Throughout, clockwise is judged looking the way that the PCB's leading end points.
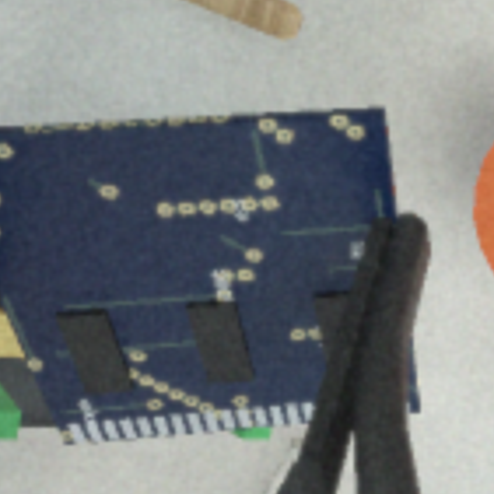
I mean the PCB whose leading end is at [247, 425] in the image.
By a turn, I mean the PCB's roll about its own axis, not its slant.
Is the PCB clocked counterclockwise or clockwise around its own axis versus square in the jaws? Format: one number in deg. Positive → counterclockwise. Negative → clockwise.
10
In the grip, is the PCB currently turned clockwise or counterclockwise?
counterclockwise
